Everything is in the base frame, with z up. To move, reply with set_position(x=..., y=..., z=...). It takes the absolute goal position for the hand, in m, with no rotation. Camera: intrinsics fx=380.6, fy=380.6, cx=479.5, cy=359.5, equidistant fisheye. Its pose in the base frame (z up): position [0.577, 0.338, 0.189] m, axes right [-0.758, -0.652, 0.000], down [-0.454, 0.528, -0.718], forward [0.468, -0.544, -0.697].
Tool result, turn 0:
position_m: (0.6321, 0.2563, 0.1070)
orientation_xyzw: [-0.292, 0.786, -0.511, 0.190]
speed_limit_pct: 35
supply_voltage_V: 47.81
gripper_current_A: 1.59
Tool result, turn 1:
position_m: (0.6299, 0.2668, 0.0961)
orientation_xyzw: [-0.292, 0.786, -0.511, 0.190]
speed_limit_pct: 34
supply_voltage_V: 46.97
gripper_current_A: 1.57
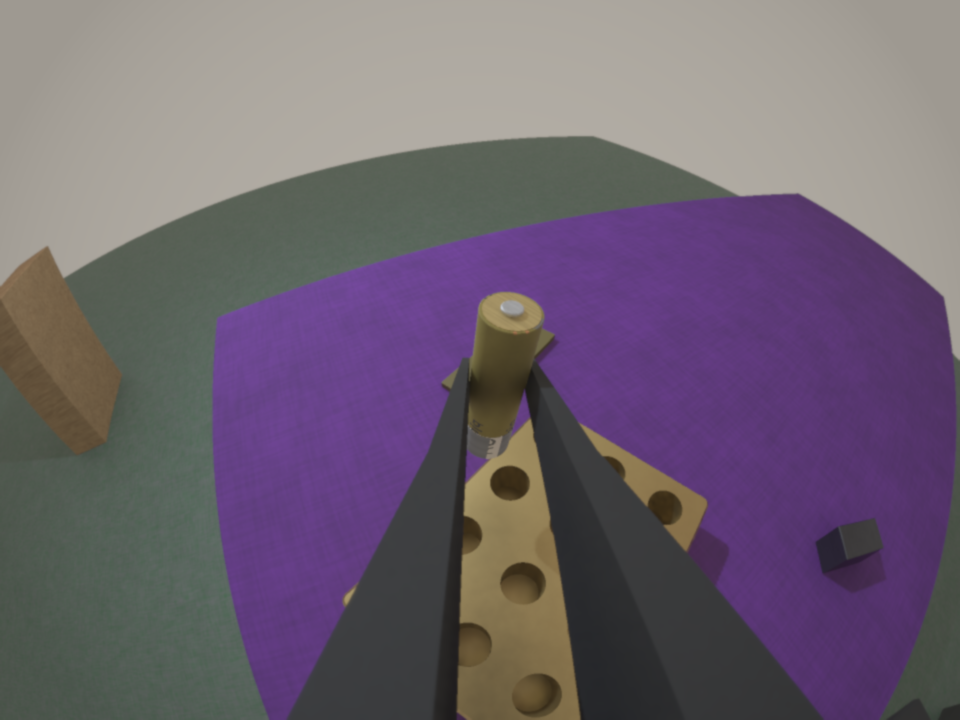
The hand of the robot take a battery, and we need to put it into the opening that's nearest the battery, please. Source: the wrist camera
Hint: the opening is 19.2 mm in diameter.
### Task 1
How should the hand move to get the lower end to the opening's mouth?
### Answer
set_position(x=0.6204, y=0.2596, z=0.0596)
